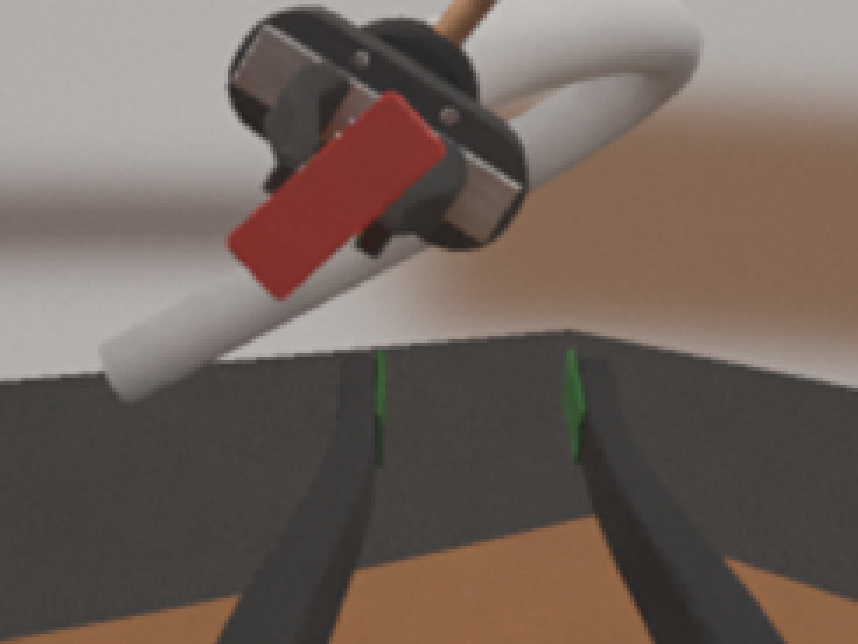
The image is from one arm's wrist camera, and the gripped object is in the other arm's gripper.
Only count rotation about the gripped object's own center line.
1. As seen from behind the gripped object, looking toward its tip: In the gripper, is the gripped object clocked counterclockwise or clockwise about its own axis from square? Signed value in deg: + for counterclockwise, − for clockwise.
15
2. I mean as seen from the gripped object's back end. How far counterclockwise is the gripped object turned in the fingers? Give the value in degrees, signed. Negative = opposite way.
15
